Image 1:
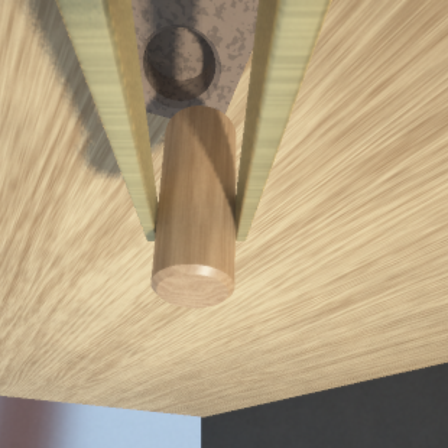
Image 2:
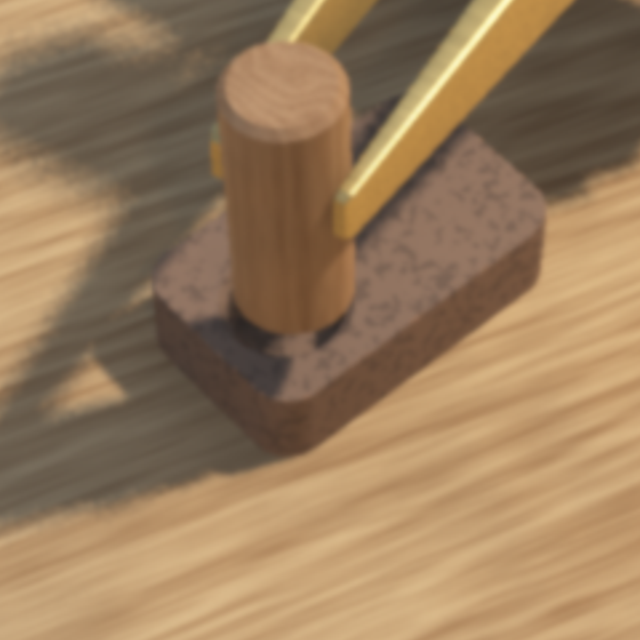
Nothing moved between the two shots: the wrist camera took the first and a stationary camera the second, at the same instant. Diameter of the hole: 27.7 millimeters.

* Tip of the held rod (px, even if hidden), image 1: (200, 134)
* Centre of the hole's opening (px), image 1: (179, 71)
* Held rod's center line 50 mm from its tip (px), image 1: (195, 245)
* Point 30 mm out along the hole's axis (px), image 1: (178, 131)
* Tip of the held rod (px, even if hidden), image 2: (294, 291)
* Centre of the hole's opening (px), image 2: (286, 301)
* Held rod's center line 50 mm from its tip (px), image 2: (285, 143)
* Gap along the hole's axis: 21.2 mm
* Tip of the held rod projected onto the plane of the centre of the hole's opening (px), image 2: (295, 345)
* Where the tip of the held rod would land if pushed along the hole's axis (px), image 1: (200, 94)
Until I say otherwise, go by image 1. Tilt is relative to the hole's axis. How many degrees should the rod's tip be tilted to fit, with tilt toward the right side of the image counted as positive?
-2°
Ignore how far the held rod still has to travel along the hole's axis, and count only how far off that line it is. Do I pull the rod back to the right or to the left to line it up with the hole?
left
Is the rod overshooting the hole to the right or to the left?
right
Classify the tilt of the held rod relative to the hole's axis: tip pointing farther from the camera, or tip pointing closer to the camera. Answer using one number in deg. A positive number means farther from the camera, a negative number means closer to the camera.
1
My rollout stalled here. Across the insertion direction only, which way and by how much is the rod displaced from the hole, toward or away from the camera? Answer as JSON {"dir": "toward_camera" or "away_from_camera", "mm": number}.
{"dir": "away_from_camera", "mm": 9.1}
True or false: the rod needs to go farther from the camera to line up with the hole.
False
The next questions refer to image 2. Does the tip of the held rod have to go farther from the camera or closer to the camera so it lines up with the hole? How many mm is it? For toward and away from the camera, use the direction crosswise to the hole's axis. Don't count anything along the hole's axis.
Farther, 12.2 mm
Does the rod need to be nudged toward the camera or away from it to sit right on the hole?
Away from it
